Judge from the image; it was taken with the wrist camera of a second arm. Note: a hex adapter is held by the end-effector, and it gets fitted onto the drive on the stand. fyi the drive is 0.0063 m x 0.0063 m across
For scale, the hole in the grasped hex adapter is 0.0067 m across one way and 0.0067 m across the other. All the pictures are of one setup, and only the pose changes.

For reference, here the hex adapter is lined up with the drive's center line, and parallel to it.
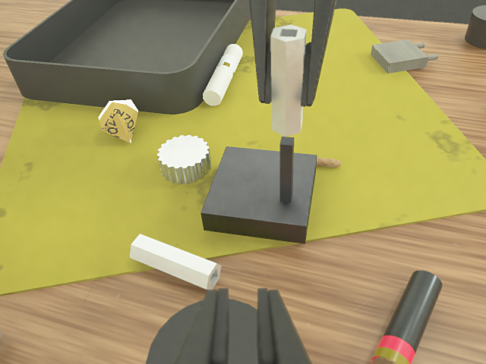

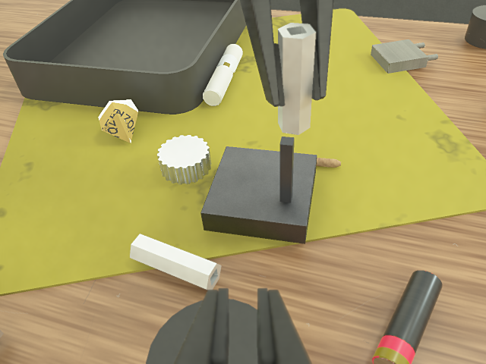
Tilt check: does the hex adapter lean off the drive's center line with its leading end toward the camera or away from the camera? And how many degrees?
0°
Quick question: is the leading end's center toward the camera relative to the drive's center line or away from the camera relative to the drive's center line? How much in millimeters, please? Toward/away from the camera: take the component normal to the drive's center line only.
0.5 mm toward
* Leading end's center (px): (293,125)
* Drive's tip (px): (287,140)
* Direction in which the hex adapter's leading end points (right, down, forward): [0.06, 0.72, 0.69]

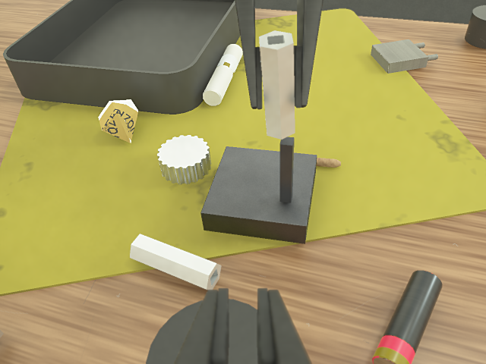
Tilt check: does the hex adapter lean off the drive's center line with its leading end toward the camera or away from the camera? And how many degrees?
3° away
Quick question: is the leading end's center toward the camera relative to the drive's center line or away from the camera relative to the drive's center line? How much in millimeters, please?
0.7 mm away
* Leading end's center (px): (280,129)
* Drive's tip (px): (287,140)
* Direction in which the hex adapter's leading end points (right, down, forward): [0.10, 0.68, 0.72]

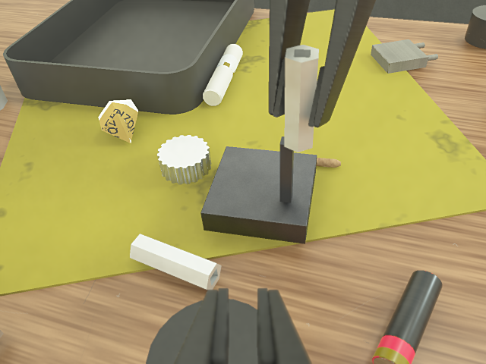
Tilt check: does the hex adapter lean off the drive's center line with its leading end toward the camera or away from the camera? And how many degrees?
0°
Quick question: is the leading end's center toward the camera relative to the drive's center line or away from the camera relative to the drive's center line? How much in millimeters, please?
1.5 mm toward
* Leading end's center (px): (298,142)
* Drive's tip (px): (287,140)
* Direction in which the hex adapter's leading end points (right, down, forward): [0.06, 0.72, 0.69]

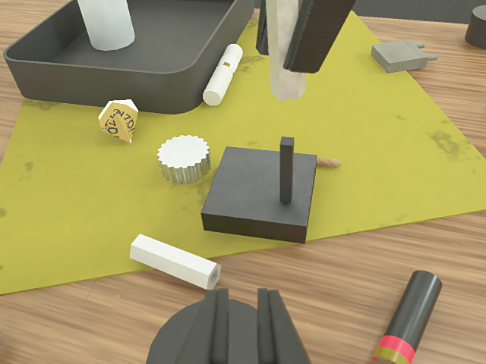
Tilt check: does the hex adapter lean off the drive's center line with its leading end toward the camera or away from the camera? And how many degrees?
1° toward
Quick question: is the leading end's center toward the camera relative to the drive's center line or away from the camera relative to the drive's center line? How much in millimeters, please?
1.4 mm toward
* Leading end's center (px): (288,92)
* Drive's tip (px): (287,140)
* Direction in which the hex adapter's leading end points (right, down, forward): [0.09, 0.74, 0.67]

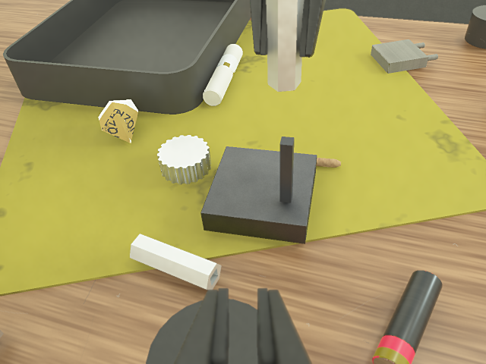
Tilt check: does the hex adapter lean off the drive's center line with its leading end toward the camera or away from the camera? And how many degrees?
0°
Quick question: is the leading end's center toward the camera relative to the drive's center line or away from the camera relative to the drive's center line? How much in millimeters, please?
9.5 mm away
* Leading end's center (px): (284,83)
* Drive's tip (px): (287,140)
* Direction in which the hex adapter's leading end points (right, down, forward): [0.06, 0.72, 0.69]

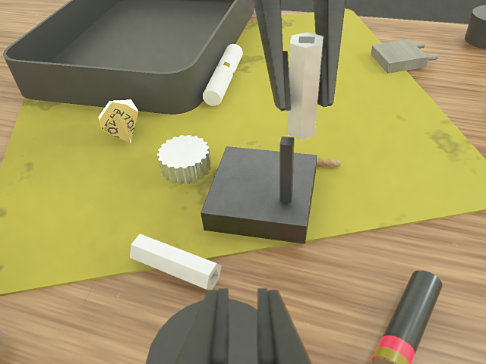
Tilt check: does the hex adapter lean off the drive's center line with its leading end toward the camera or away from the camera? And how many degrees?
2° toward
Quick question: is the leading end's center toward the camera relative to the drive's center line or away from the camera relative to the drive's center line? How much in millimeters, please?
5.1 mm away
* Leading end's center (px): (301,131)
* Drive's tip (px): (287,140)
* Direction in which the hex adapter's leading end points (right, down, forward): [0.04, 0.74, 0.67]

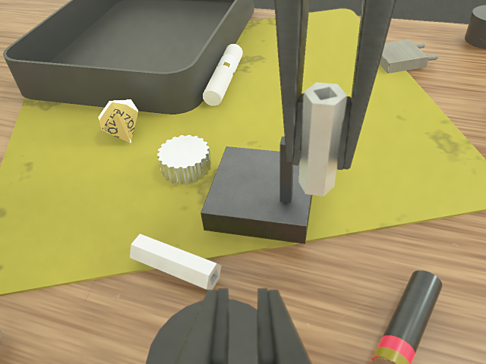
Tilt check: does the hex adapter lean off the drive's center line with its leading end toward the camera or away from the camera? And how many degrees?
1° away
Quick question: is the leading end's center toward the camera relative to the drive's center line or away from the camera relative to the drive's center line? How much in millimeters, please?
30.2 mm toward
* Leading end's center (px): (316,184)
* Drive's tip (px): (287,140)
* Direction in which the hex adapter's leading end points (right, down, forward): [0.05, 0.70, 0.71]
